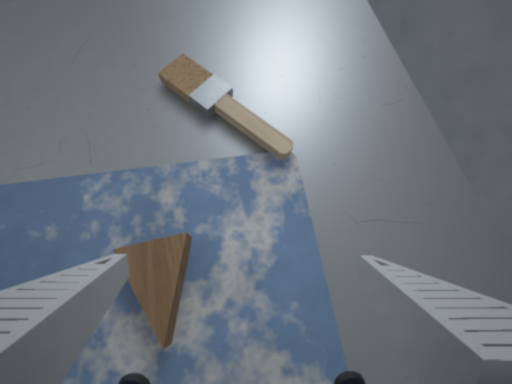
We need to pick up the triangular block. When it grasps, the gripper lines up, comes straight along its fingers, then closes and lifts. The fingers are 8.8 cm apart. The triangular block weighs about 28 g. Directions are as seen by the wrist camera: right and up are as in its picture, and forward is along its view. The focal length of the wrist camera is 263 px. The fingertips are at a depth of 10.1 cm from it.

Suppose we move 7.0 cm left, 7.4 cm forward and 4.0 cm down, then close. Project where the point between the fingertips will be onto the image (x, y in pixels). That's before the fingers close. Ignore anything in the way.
(143, 295)

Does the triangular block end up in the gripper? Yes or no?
No
